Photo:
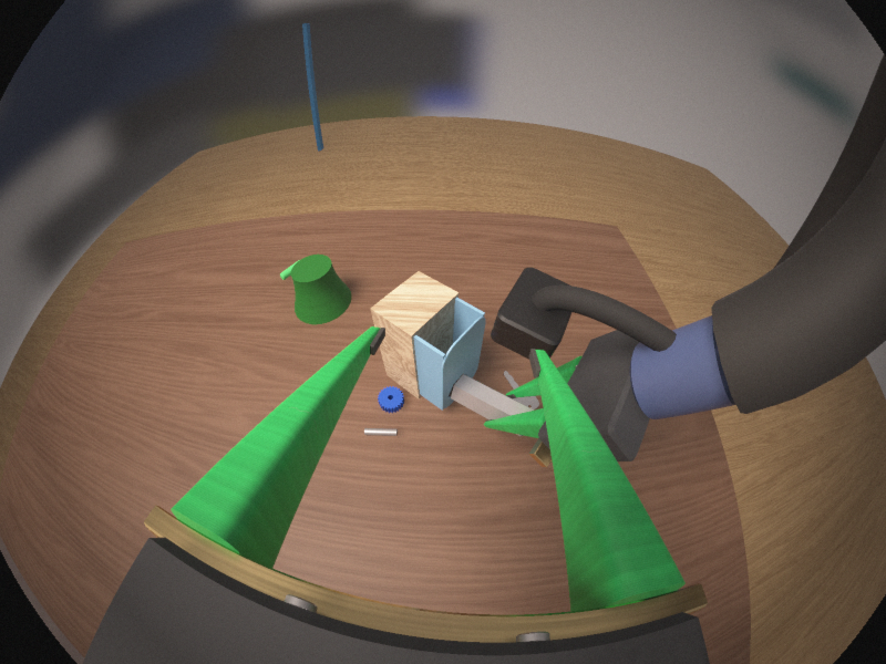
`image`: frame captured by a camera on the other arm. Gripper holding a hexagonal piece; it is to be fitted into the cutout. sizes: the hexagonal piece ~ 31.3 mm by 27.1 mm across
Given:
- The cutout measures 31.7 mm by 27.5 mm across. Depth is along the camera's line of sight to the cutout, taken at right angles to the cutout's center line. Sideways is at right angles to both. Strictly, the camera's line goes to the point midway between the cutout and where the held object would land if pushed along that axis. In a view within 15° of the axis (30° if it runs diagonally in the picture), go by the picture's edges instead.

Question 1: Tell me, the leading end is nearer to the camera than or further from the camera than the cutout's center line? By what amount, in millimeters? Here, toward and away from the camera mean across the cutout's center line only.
Can't tell exactly from this view: somewhere between 12.0 mm nearer and 6.0 mm further. A closer look or another angle would help.
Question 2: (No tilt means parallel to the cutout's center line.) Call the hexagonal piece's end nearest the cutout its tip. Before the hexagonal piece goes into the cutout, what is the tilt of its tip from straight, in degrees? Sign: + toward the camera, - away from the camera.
-6°
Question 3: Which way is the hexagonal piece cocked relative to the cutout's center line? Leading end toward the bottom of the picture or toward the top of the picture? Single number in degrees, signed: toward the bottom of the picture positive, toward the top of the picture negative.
5
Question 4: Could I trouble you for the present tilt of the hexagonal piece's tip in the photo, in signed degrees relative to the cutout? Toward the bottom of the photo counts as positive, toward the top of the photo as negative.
+5°
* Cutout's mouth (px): [457, 385]
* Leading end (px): [459, 387]
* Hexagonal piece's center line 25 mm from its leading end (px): [480, 398]
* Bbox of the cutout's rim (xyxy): [448, 373, 466, 397]
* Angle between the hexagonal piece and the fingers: 52°
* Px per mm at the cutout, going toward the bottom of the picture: 1.0
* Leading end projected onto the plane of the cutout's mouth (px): [457, 385]
